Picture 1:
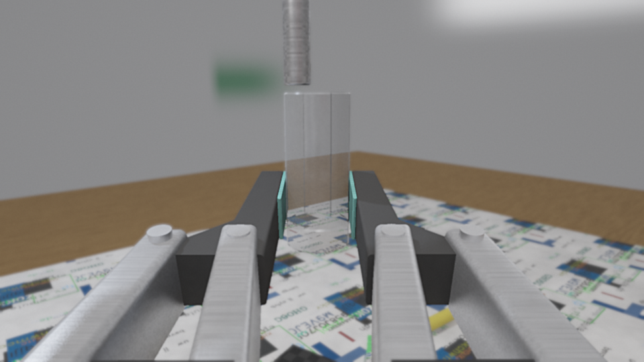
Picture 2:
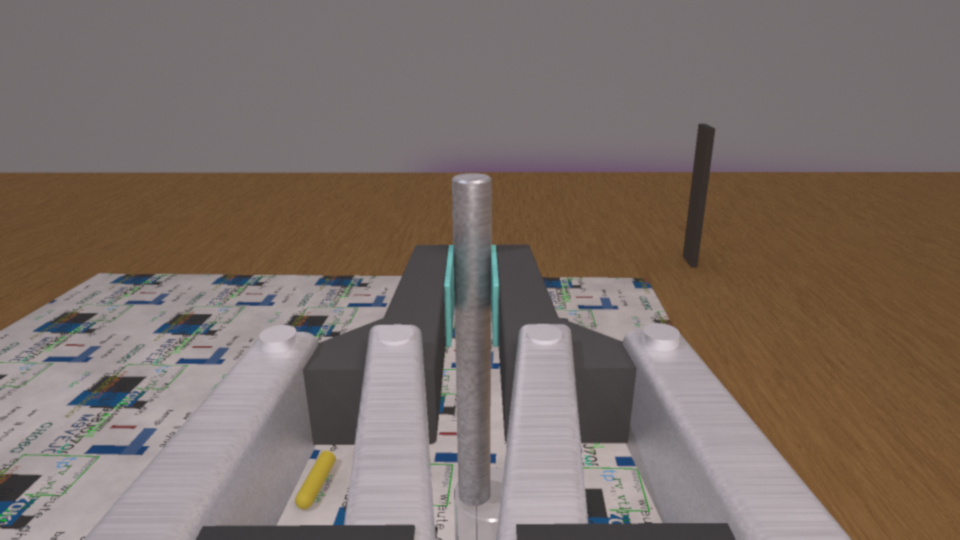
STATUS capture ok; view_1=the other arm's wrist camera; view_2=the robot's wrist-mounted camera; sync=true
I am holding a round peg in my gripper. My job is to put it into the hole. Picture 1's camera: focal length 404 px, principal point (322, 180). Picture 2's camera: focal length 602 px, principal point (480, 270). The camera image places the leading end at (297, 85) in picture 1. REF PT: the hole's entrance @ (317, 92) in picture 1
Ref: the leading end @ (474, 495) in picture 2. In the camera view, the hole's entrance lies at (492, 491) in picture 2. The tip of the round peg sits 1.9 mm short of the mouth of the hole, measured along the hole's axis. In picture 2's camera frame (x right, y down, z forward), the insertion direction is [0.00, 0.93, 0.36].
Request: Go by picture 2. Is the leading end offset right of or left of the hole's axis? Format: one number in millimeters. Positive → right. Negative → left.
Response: -4.0

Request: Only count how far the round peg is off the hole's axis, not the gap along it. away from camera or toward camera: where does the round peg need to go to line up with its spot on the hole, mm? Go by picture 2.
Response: away from camera, 3.4 mm

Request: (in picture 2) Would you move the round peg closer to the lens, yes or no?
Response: No
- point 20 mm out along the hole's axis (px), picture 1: (316, 11)
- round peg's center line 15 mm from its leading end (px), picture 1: (296, 25)
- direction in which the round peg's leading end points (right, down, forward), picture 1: [0.00, 0.98, 0.21]
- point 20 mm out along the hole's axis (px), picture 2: (492, 418)
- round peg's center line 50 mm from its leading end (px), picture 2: (472, 289)
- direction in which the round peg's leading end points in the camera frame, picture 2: [0.00, 0.93, 0.36]
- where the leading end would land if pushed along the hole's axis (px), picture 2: (474, 502)
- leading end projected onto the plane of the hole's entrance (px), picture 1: (297, 92)
